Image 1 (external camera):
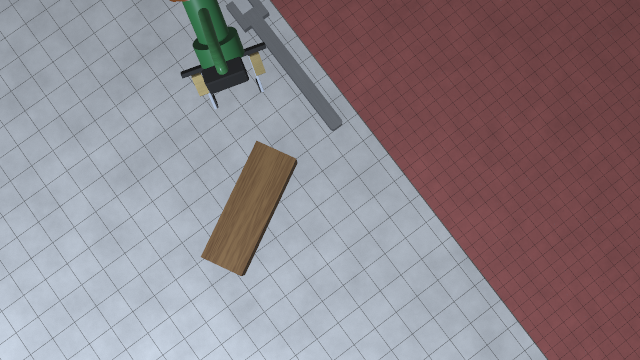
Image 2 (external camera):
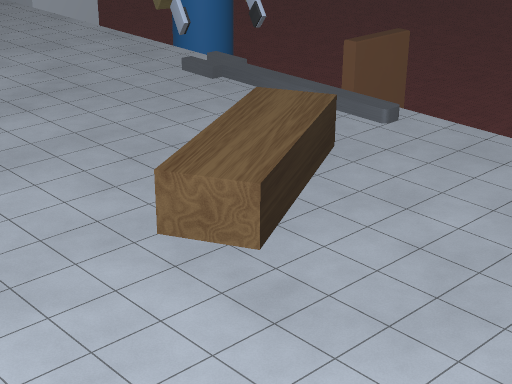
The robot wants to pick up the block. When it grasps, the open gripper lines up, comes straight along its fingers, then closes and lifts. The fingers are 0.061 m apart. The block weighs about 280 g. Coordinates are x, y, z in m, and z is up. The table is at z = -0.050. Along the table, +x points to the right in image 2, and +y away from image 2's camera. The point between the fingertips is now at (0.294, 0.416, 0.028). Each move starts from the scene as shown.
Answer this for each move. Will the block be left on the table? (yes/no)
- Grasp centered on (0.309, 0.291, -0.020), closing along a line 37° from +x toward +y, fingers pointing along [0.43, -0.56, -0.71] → yes
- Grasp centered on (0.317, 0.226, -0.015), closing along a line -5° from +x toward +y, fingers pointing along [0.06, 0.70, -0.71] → yes
